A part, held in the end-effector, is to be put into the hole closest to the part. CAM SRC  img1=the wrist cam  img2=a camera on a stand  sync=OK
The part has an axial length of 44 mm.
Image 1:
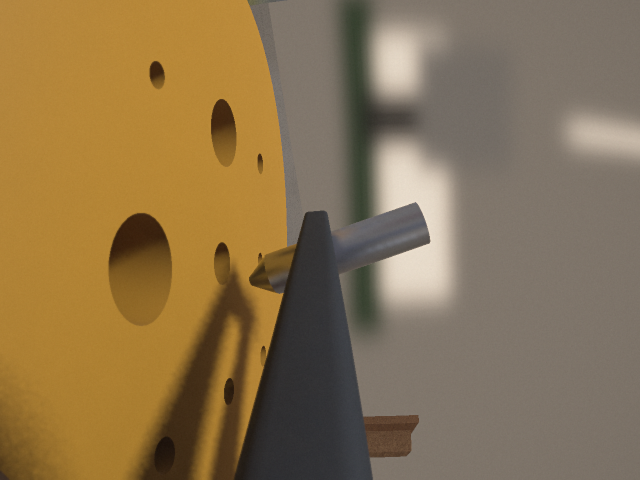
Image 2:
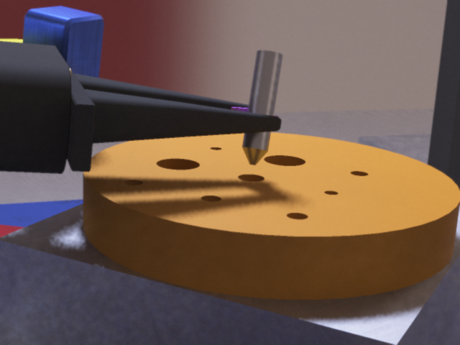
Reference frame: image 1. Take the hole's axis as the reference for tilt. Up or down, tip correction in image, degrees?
Up 18°

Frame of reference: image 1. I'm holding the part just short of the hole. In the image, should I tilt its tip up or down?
Up

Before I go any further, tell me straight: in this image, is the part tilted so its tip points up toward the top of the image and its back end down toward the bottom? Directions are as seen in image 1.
No

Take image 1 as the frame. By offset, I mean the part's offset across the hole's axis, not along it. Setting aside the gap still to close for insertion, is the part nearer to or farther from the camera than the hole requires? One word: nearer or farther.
farther

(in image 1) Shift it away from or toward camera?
Toward

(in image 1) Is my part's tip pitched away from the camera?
Yes.

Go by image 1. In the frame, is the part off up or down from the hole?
down

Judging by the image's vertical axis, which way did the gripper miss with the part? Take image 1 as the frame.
Down
